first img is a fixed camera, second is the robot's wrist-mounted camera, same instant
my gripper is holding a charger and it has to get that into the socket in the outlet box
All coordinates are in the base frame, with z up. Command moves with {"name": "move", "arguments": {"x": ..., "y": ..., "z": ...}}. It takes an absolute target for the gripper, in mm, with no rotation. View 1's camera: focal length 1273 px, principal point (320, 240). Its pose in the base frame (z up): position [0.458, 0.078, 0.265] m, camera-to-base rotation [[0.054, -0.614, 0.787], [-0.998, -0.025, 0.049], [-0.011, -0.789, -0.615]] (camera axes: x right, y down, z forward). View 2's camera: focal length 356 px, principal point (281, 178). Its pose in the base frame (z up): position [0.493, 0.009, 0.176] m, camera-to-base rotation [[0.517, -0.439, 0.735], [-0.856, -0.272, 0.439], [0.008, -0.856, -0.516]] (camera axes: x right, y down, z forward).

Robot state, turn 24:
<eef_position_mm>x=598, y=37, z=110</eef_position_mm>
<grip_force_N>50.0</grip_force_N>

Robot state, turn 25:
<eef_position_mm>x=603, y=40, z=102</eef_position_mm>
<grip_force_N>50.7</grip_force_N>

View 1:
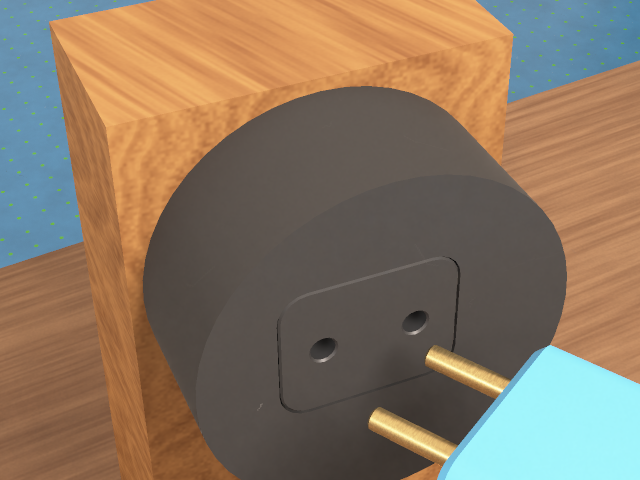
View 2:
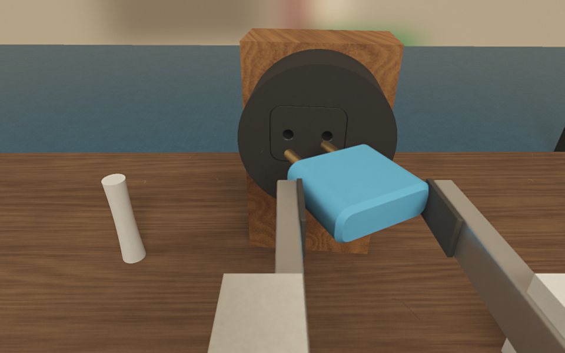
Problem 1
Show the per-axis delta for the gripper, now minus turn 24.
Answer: x=5, y=3, z=-8
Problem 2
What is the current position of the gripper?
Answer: x=603, y=40, z=102
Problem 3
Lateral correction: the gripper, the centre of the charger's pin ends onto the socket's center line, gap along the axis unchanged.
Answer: {"name": "move", "arguments": {"x": 603, "y": 40, "z": 102}}
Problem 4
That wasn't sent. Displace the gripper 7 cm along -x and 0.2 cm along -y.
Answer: {"name": "move", "arguments": {"x": 533, "y": 38, "z": 102}}
